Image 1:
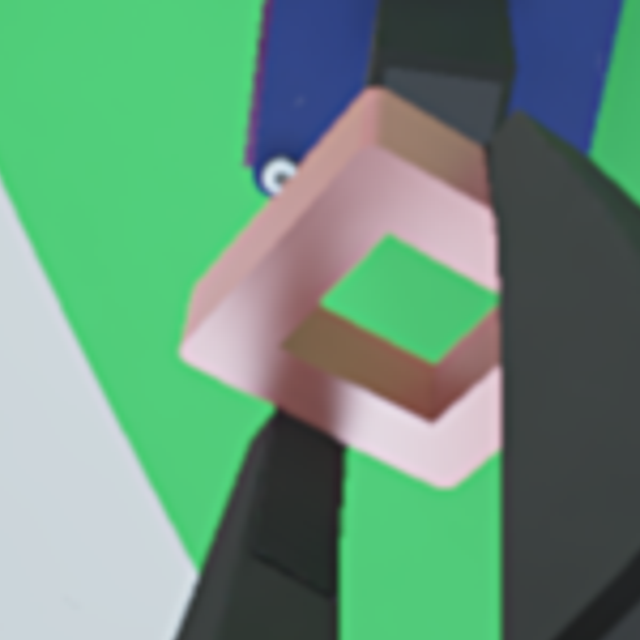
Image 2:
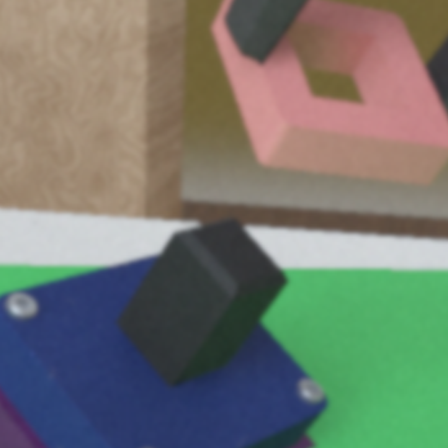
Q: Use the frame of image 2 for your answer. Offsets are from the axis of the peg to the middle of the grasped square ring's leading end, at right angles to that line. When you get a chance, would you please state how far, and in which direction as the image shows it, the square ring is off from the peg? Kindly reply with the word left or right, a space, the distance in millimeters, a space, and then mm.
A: left 2.5 mm
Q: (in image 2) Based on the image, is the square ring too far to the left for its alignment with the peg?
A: Yes
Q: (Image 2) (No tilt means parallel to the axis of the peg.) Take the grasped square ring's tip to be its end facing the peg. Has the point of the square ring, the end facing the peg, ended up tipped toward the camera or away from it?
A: Away from it
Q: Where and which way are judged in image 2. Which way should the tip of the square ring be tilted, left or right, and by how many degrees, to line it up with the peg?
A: Left, 3.4 degrees
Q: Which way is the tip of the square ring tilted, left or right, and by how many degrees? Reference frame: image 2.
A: Right, 3.4 degrees
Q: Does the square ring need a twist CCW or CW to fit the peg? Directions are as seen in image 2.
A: It needs a 27.2° twist CCW.
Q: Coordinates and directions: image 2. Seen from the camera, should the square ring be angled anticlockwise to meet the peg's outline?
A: Yes
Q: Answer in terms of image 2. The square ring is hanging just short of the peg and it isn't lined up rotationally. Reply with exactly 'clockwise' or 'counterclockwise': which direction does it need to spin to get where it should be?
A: counterclockwise
